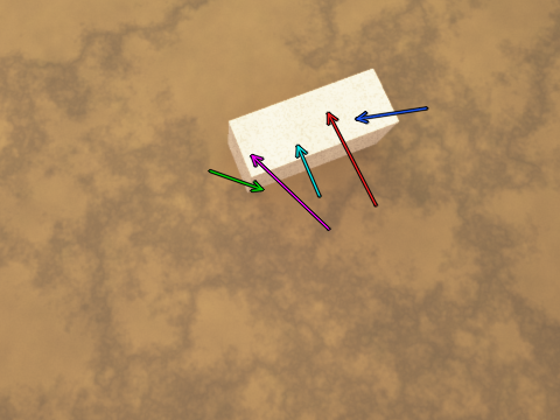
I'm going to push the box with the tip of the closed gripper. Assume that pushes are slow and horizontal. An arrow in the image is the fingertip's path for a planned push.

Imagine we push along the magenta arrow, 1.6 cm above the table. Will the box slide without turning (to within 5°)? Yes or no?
No
